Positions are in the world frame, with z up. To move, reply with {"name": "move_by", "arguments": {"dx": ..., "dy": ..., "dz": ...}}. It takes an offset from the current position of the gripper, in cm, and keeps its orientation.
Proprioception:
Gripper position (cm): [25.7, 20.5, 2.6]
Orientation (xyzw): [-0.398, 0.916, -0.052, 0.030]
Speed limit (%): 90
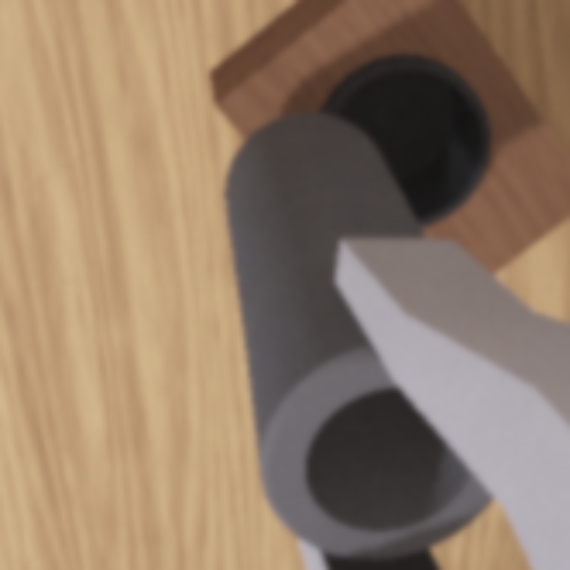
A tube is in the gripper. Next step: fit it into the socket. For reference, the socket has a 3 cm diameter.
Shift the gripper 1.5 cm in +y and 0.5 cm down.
{"name": "move_by", "arguments": {"dx": 0.0, "dy": 1.5, "dz": -0.5}}
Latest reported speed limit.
90%
